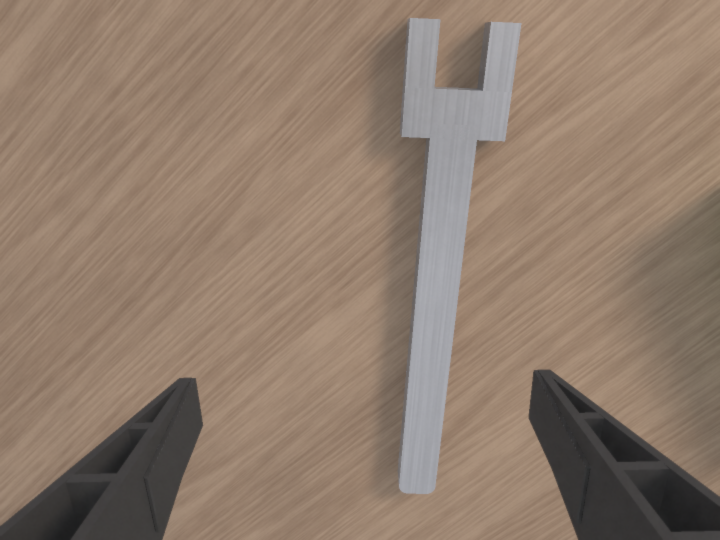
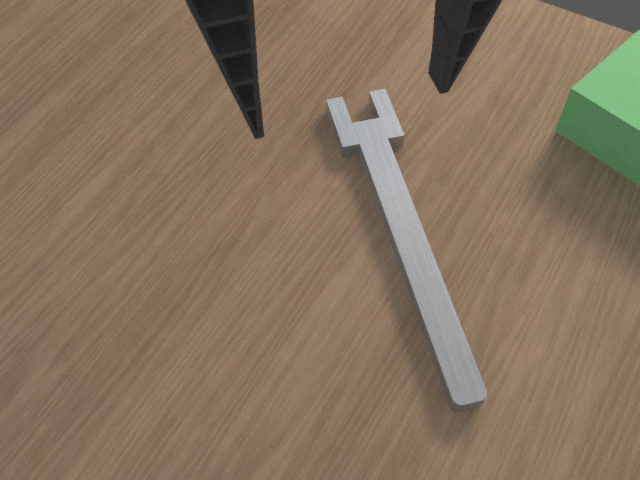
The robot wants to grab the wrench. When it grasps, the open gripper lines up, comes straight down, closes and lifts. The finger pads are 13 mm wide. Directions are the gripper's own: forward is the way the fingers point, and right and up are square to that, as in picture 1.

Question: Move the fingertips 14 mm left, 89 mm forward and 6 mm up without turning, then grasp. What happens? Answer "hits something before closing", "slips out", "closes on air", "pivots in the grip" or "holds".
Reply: hits something before closing

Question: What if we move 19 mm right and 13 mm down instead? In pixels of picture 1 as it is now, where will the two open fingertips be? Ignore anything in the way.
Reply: [284, 445] and [603, 438]

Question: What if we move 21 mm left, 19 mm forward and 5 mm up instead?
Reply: [136, 344] and [431, 338]

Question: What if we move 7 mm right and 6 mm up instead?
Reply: [226, 377] and [563, 369]
